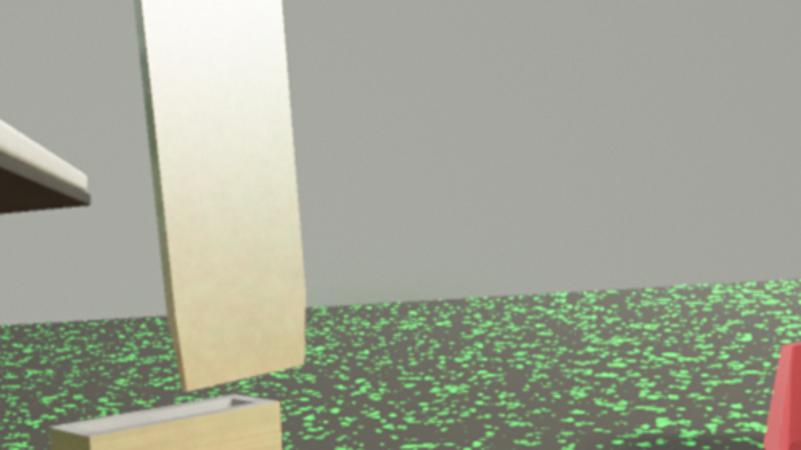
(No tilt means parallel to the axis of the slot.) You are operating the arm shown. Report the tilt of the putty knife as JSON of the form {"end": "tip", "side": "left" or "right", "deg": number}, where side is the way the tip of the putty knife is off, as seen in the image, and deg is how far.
{"end": "tip", "side": "right", "deg": 3}
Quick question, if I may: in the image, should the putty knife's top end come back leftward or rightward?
It should come back 3° rightward.
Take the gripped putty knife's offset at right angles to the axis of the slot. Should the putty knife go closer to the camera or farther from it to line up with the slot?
Closer
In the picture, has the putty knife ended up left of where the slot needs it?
No
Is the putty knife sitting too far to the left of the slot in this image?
No
